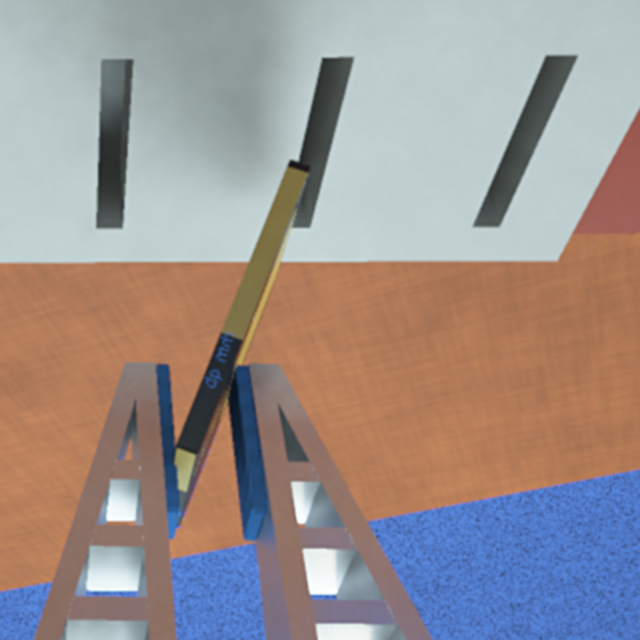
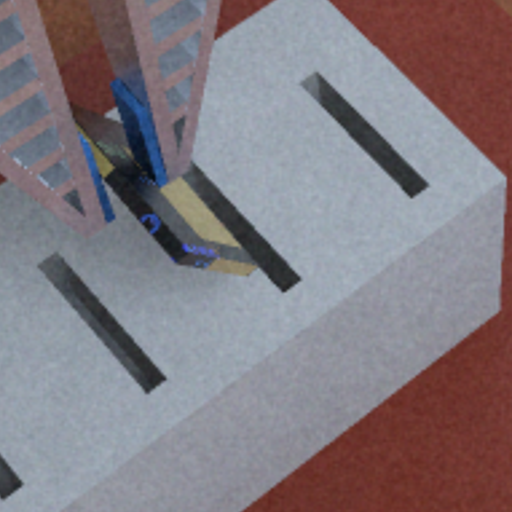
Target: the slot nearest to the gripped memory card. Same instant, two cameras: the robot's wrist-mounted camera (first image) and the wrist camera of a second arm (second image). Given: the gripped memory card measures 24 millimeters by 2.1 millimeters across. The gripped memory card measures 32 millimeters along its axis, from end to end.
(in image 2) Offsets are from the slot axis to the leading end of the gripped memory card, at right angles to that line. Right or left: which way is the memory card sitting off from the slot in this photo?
left
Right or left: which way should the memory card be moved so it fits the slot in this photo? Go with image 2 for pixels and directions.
right
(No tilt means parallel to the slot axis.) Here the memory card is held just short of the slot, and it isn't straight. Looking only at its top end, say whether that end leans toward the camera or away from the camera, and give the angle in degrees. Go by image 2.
Toward the camera, 22.0°
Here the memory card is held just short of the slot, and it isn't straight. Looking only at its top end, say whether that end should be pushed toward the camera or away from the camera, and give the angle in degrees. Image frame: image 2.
Away from the camera, 22.0°
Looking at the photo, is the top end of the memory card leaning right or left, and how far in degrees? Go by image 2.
Left, 14.3°
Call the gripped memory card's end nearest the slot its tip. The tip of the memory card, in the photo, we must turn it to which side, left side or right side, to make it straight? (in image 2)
left
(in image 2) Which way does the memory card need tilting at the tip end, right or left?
Left
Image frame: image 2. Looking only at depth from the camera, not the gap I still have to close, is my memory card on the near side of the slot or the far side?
It's on the near side.
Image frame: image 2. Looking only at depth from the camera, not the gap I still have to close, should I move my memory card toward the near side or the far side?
Toward the far side.
